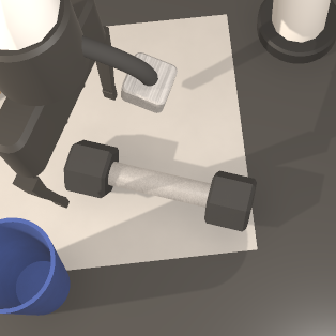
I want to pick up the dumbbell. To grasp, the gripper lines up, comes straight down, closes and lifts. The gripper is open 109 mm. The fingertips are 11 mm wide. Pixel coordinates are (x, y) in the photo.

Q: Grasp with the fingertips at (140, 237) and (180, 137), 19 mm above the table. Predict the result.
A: It's held firmly, and lifts cleanly.
